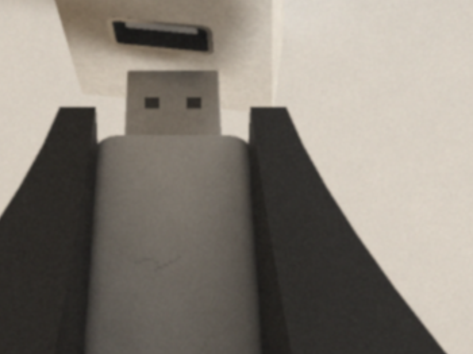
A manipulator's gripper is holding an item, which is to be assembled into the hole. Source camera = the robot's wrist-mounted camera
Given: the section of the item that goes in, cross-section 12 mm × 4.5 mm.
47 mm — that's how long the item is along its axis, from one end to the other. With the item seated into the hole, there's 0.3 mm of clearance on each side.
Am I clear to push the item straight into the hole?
Not yet. Swing the item's tail end 9° left and 9° away from the camera, pivoting on its tip. Turn it 4° counterclockwise, as seen from its tail end. Move the item 0.29 cm left and 0.35 cm toward the camera. Then guide it straight in.
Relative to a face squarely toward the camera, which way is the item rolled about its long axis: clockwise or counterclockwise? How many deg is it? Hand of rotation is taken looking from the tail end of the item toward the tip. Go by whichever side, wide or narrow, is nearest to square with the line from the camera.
0°
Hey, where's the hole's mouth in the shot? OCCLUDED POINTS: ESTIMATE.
(160, 36)
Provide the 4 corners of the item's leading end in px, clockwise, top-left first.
(127, 69), (218, 69), (217, 91), (128, 91)
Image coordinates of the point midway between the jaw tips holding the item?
(172, 164)
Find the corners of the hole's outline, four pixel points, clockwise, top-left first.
(111, 20), (206, 28), (209, 52), (116, 43)
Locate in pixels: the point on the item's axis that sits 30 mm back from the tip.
(172, 286)
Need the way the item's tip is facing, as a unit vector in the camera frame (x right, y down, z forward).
[0.00, -0.73, 0.69]
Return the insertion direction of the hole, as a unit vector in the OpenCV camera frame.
[0.18, -0.80, 0.58]
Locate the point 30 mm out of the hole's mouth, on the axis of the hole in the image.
(111, 247)
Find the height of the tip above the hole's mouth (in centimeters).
0.41 cm
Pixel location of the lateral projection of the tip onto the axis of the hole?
(154, 61)
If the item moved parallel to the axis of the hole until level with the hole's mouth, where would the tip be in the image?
(178, 55)
